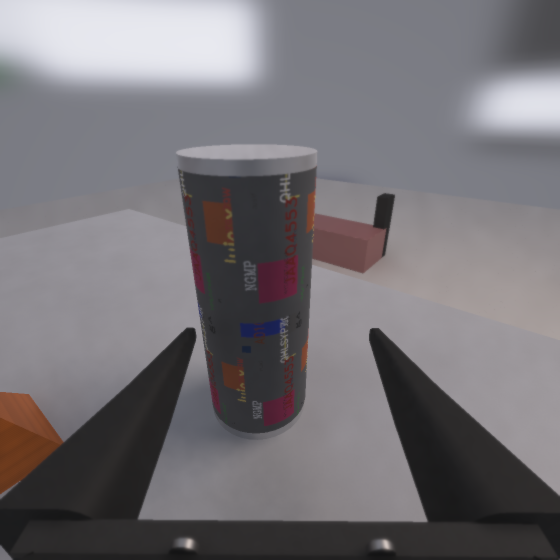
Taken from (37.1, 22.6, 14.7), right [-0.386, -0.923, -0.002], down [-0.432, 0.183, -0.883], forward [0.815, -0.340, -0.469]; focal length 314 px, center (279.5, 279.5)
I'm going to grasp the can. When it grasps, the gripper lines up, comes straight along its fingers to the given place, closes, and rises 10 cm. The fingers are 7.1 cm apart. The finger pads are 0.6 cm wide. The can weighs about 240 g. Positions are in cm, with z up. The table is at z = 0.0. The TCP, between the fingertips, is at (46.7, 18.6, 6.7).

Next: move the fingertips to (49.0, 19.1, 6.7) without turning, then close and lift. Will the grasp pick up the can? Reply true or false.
true

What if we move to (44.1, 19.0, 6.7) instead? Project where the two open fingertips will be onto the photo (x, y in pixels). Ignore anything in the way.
(193, 378) and (403, 379)

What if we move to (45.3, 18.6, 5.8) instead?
(204, 371) and (387, 372)

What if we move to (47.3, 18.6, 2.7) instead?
(204, 391) and (349, 391)

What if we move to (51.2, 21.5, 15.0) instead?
(65, 103) and (256, 102)
